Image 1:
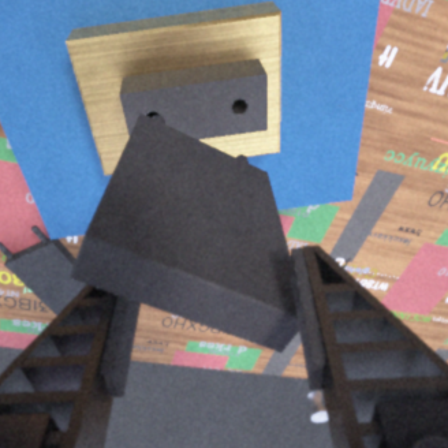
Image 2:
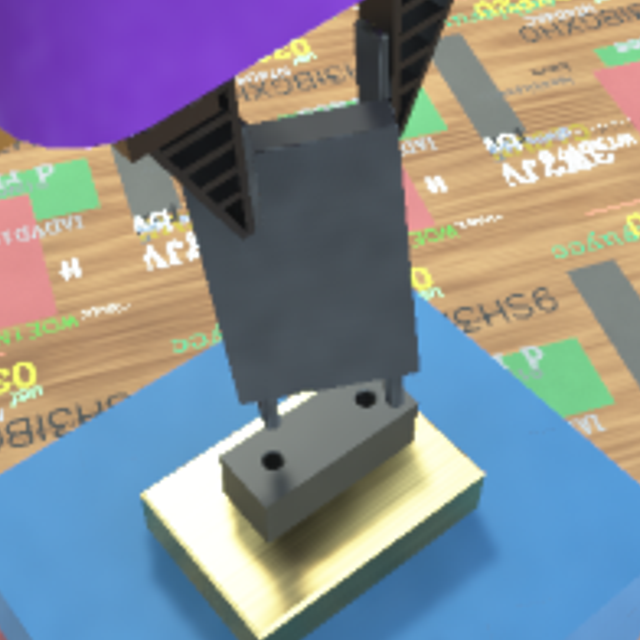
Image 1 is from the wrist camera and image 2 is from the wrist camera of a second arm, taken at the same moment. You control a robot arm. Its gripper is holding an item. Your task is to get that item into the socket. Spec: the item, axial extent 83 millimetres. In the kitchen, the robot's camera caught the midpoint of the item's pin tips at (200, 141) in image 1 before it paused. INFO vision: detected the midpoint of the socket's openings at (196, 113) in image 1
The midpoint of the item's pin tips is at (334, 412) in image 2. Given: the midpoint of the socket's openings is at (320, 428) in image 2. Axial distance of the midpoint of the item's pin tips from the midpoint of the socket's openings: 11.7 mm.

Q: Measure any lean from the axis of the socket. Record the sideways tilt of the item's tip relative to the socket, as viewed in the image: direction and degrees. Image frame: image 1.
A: Right, 4°
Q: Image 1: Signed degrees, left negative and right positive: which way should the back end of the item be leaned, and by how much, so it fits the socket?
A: +4°
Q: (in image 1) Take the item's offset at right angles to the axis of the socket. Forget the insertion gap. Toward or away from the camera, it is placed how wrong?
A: Too far away from the camera
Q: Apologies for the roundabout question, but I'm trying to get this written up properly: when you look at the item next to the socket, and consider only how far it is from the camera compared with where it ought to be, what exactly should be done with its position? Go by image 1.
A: Move it closer to the camera
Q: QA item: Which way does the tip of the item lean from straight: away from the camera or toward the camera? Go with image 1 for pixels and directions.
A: The tip leans 7° away from the camera.
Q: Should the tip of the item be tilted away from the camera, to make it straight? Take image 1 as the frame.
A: No
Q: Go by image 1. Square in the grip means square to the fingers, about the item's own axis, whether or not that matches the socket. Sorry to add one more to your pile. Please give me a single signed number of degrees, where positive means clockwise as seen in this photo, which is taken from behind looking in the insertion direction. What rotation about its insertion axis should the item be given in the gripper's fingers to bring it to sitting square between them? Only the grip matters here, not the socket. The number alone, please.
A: -31
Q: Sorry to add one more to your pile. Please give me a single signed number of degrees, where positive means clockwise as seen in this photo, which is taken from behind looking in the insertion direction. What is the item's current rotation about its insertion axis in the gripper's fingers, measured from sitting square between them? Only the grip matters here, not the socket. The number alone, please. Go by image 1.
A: 31
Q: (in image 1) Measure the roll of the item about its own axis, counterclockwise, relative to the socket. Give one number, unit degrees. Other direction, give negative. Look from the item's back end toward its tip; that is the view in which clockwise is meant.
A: -31
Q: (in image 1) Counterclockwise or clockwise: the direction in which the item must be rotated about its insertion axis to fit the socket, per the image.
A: counterclockwise
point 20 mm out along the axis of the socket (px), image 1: (200, 139)
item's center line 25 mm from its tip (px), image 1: (199, 171)
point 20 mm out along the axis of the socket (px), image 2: (321, 379)
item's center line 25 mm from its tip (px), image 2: (321, 342)
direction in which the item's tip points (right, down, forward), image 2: [0.15, 0.68, 0.72]
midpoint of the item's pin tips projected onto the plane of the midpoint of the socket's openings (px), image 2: (333, 441)
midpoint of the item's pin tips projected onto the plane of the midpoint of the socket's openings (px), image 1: (198, 126)
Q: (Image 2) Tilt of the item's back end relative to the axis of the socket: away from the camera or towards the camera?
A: away
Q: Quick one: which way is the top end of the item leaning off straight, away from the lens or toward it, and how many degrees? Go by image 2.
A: Away from the lens, 3°
